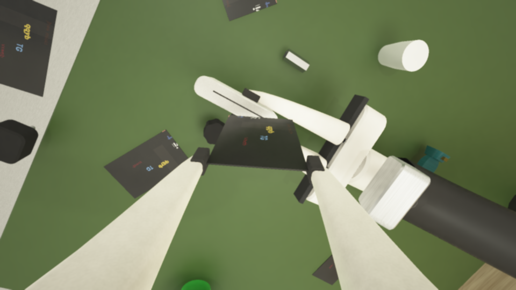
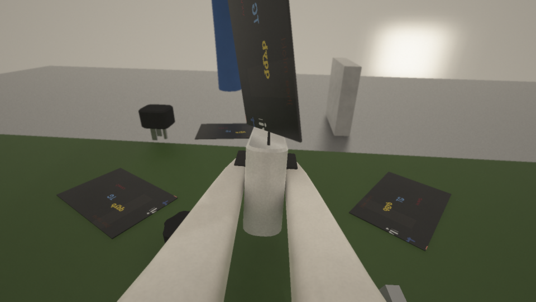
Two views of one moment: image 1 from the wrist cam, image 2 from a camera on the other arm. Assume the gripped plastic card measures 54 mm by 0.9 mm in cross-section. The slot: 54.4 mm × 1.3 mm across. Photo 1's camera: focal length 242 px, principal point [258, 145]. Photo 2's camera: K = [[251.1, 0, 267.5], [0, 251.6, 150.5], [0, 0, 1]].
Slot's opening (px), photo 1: [241, 106]
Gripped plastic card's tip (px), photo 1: [260, 117]
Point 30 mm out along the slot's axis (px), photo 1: [240, 109]
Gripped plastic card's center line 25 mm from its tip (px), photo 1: [260, 127]
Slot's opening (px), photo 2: [269, 132]
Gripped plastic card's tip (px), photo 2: [268, 131]
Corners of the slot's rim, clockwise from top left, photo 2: [268, 124], [270, 125], [270, 144], [267, 144]
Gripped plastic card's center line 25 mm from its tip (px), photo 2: [260, 71]
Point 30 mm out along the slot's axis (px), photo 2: [272, 71]
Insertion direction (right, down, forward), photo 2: [-0.06, 0.97, 0.25]
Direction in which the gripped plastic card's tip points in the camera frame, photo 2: [0.13, 0.95, 0.28]
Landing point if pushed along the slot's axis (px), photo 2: [267, 140]
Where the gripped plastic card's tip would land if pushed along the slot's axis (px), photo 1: [260, 117]
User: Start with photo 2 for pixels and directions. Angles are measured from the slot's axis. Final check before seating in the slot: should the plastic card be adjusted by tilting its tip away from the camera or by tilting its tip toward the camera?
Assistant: It should be adjusted by tilting its tip 2° toward the camera.
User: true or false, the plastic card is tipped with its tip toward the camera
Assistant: false
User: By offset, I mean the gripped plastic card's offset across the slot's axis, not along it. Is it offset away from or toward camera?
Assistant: Toward
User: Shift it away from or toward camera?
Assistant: Away
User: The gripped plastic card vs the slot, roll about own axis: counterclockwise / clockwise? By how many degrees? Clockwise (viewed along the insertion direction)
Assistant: 25° counterclockwise
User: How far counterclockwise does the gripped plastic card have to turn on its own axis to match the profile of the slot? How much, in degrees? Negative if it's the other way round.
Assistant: -25
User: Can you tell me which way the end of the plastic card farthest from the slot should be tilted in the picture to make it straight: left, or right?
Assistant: Right
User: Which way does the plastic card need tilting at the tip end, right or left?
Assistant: Left
